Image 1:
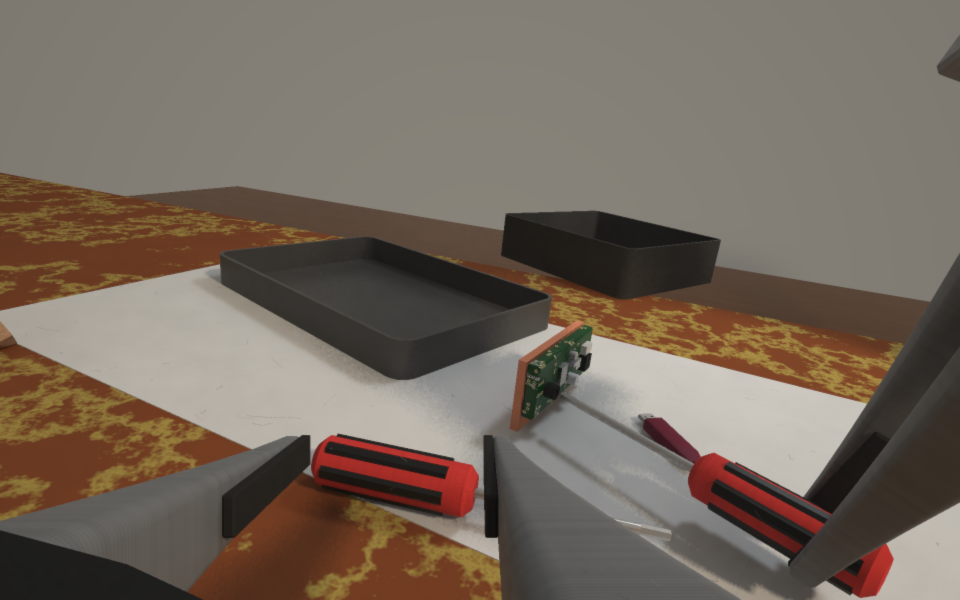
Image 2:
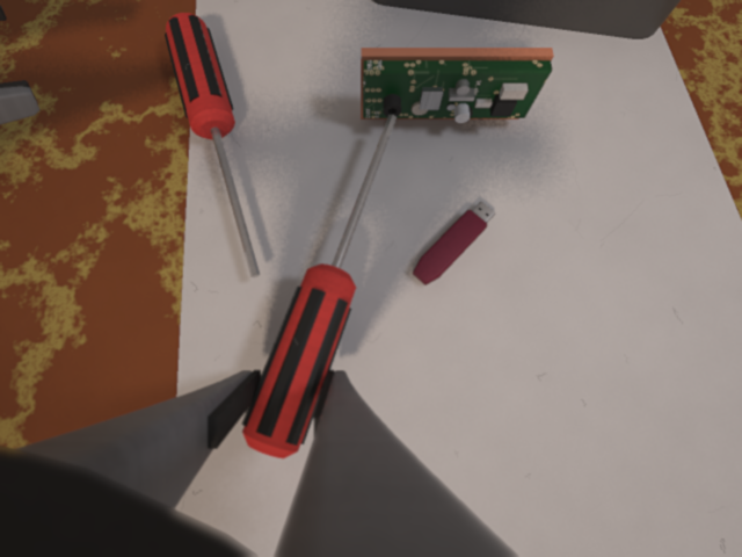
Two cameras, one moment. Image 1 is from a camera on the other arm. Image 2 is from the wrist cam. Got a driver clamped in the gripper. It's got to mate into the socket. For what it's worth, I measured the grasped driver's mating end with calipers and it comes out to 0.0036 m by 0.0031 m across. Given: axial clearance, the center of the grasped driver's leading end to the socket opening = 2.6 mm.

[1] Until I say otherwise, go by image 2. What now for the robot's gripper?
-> Tilt the driver's tail end 19° to the right, pivoting on its tip. Then push it straight in.
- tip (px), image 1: (562, 394)
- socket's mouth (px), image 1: (556, 392)
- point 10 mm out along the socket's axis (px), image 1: (577, 399)
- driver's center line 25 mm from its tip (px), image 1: (605, 419)
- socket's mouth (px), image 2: (392, 111)
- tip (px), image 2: (392, 117)
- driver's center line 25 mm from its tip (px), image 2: (372, 169)
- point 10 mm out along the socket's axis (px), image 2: (393, 132)
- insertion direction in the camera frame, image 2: [0.00, -0.95, 0.32]
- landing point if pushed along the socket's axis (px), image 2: (392, 111)
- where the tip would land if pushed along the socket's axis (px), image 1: (556, 392)
